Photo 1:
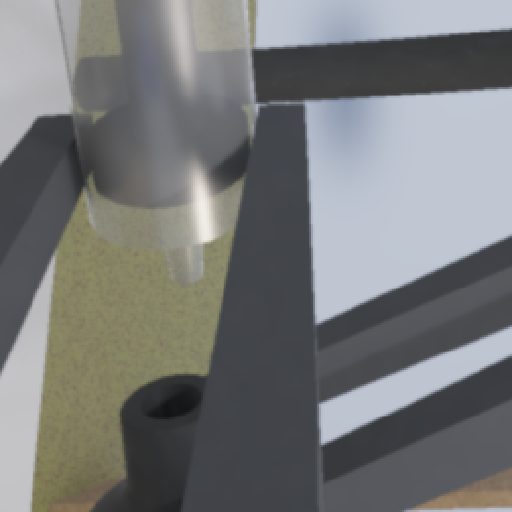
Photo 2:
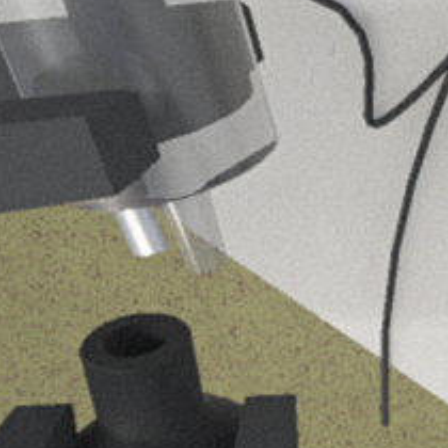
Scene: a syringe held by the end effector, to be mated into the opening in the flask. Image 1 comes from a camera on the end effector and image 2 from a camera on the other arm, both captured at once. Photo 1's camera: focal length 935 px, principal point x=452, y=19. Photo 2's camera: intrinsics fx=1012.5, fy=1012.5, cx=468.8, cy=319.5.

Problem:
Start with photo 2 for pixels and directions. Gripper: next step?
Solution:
Swing the syringe's back end 8.5° to the right and 4.5° nearer to the camera, pivoting on its tip. Move the syringe 9.9 mm to the left and 6.9 mm further from the camera. Then guide it straight in.
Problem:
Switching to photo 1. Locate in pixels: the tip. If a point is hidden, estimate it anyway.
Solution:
x=187, y=274
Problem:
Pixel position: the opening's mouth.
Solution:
x=171, y=400
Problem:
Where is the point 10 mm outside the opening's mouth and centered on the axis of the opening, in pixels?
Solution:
x=165, y=333
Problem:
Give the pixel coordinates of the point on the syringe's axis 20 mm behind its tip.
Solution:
x=172, y=153
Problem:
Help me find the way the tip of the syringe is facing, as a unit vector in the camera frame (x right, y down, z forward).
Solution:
[0.00, 0.93, 0.37]
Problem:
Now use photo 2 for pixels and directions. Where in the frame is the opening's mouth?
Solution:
x=135, y=339
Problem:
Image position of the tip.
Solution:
x=209, y=264
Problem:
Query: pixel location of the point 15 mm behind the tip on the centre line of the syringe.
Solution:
x=165, y=141
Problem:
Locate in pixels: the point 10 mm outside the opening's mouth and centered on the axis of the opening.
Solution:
x=119, y=268
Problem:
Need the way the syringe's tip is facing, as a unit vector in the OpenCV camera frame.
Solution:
[0.18, 0.84, 0.51]
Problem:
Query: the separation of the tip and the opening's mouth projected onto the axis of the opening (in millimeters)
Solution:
12.2
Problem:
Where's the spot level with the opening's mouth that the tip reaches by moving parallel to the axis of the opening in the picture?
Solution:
x=224, y=353
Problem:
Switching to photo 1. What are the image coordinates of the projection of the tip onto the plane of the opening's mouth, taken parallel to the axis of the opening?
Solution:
x=194, y=350
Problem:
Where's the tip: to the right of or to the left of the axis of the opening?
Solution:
Right
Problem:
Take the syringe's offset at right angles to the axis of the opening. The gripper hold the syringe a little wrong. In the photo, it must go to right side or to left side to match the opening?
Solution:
Left side
